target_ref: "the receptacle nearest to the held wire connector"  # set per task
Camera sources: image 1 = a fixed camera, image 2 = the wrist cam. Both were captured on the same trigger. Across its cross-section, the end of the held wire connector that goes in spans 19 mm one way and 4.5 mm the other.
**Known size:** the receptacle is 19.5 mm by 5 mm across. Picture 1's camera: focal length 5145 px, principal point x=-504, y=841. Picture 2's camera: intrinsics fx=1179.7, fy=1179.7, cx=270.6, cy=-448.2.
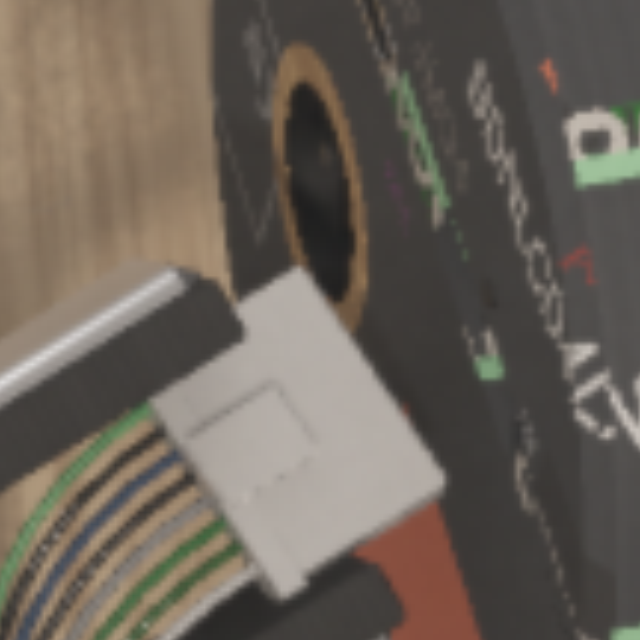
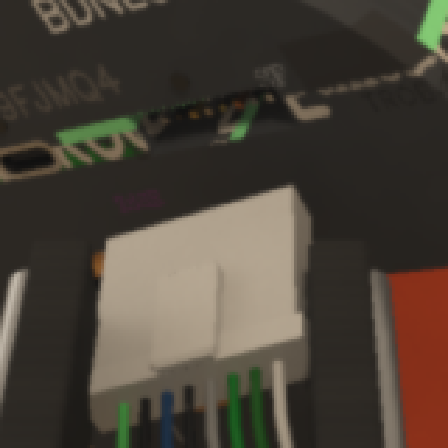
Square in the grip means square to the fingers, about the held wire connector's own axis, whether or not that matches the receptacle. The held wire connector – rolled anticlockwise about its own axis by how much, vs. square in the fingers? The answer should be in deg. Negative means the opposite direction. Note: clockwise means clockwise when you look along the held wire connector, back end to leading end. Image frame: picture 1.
22.4
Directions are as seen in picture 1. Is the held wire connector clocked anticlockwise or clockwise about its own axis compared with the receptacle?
Clockwise
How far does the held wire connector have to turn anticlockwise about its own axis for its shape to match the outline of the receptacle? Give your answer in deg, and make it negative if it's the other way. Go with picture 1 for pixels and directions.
12.0
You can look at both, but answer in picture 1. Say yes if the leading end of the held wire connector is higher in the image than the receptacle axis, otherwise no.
No
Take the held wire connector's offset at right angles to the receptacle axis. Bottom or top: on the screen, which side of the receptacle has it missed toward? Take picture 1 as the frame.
bottom
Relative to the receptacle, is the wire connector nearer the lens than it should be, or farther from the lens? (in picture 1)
Farther
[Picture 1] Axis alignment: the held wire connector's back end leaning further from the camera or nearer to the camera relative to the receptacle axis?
Further
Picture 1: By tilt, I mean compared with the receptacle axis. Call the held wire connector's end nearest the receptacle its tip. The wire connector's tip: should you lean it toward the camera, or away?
away
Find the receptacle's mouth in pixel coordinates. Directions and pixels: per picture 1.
x=478, y=332
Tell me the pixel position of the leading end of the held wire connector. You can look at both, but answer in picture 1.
x=372, y=379
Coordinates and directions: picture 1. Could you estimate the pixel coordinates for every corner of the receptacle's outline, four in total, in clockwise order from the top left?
x=446, y=197, x=524, y=434, x=510, y=468, x=433, y=233
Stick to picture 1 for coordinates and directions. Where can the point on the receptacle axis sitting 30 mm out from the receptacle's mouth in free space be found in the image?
x=68, y=406
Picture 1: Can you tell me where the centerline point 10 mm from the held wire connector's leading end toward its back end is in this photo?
x=255, y=453
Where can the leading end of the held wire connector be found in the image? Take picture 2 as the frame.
x=208, y=225
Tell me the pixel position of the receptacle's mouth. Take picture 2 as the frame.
x=209, y=121
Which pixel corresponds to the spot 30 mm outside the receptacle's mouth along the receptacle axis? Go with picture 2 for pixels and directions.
x=46, y=425
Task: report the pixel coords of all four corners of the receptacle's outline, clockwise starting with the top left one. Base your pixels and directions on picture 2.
x=125, y=117, x=272, y=84, x=300, y=126, x=152, y=155
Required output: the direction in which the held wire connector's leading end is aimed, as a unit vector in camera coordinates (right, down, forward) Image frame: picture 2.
[0.00, -0.39, 0.92]
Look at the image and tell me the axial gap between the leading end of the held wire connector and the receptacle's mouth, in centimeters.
0.65
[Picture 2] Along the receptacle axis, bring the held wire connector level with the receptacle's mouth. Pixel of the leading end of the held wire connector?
x=235, y=170
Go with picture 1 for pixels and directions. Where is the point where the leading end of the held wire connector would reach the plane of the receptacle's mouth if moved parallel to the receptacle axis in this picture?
x=459, y=363
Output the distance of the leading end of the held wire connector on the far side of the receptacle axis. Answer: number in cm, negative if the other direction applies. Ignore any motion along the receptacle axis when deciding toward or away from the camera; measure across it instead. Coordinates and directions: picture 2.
0.42
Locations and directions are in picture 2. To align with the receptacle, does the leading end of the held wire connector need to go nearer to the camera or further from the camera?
Nearer
